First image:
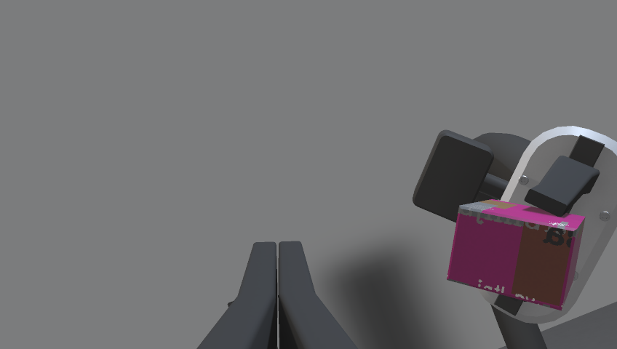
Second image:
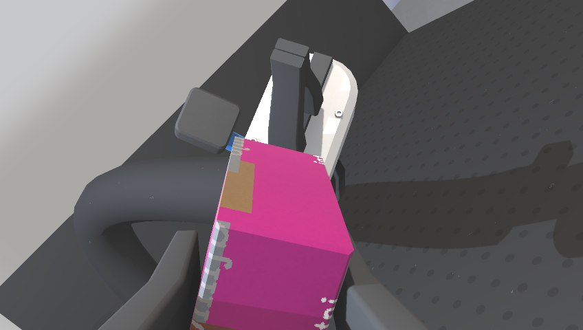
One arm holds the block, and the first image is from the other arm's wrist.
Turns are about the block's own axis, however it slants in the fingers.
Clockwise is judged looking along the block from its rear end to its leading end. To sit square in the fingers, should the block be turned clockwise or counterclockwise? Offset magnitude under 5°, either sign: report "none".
counterclockwise
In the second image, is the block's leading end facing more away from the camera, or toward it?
away
